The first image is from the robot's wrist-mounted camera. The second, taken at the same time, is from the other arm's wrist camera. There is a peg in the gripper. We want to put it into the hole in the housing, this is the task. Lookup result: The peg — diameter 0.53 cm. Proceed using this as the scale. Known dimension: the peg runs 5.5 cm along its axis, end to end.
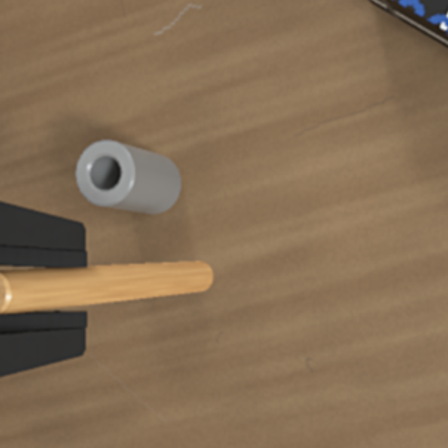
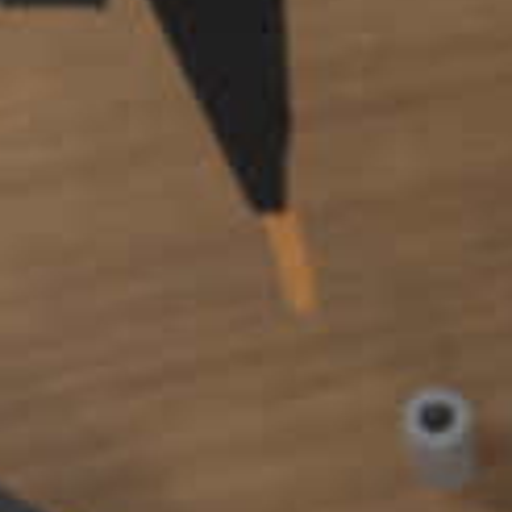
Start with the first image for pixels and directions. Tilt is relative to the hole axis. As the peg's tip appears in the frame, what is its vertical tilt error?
Tip tilted up

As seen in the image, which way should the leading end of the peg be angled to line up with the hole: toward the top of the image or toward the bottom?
bottom

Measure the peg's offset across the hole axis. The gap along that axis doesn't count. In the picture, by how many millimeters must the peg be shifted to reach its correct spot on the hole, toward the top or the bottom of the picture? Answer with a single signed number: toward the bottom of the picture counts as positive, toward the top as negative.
-16.2 mm

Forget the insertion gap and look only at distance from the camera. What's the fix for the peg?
Move it away from the camera.
